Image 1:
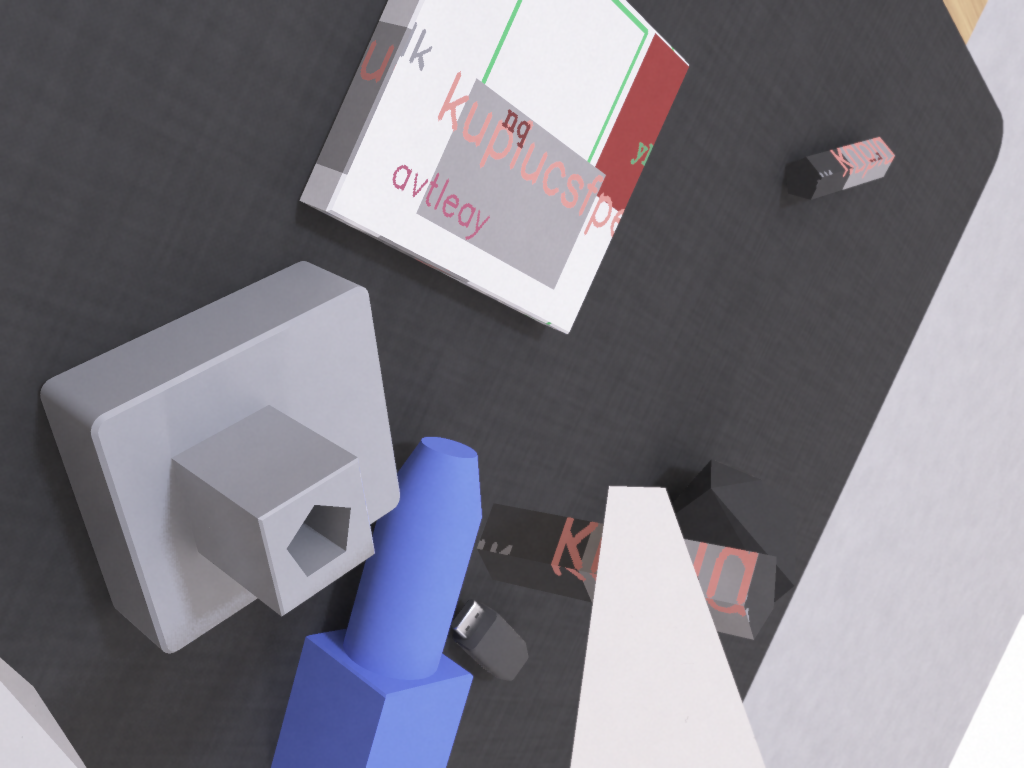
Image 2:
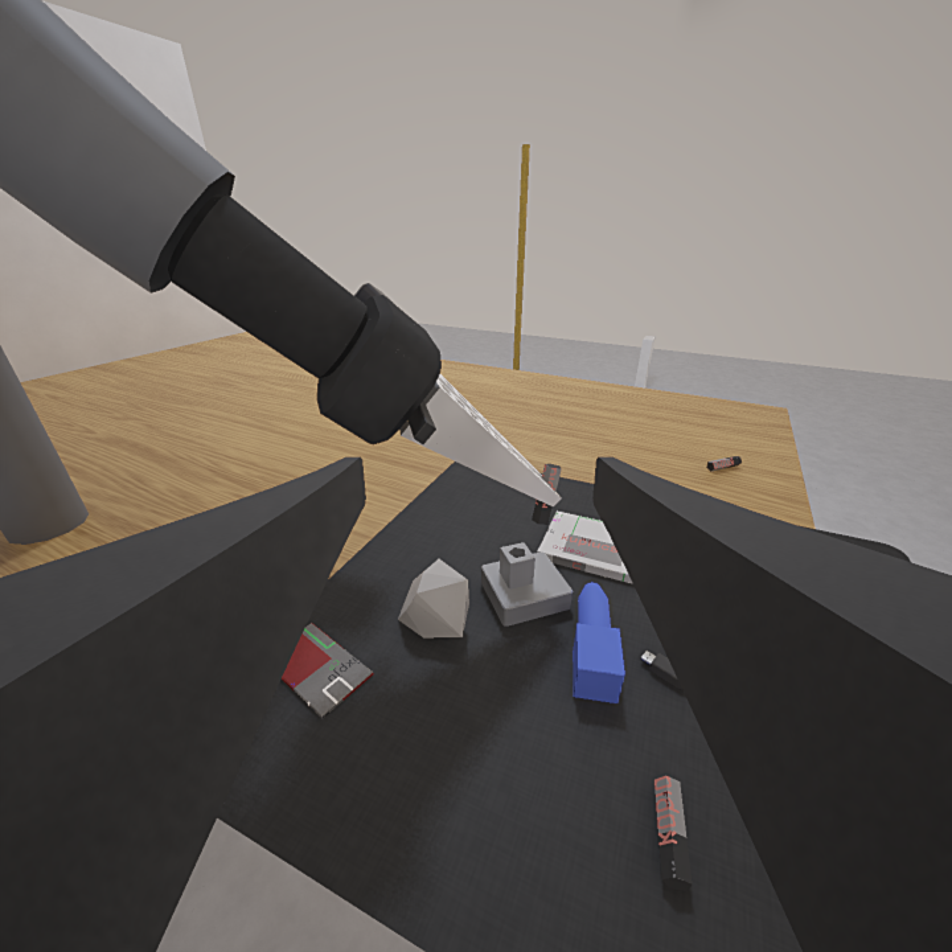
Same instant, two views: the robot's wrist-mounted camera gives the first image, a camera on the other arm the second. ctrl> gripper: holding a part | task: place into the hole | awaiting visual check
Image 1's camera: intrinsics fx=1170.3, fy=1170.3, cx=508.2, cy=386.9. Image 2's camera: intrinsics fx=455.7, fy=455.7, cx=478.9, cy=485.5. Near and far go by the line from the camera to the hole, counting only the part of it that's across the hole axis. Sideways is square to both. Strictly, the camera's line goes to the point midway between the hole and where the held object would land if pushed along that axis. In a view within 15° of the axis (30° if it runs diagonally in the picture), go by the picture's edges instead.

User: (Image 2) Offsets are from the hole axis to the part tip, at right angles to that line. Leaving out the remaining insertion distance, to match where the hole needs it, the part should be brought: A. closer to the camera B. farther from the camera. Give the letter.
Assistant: A
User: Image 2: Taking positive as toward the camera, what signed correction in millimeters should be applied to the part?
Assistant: +8.4 mm
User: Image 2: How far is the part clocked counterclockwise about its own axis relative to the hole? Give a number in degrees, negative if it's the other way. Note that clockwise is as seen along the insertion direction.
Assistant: -4
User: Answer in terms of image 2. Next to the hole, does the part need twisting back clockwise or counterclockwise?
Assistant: counterclockwise
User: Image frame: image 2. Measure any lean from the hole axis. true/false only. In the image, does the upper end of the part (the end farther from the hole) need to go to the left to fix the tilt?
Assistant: true
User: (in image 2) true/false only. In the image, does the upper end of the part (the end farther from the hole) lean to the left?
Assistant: false
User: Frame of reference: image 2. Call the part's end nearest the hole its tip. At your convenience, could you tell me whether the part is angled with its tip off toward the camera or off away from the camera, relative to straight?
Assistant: Toward
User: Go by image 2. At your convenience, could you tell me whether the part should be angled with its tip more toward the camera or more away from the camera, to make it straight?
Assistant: Away
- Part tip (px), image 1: (500, 538)
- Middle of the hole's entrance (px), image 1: (321, 538)
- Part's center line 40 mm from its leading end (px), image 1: (759, 592)
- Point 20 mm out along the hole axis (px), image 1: (409, 597)
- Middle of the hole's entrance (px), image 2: (517, 552)
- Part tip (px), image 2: (540, 521)
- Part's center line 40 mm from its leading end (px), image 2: (553, 466)
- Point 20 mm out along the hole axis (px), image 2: (518, 529)
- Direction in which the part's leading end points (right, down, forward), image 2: [-0.18, 0.94, 0.30]
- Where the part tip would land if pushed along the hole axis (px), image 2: (538, 546)
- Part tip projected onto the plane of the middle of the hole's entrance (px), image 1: (401, 480)
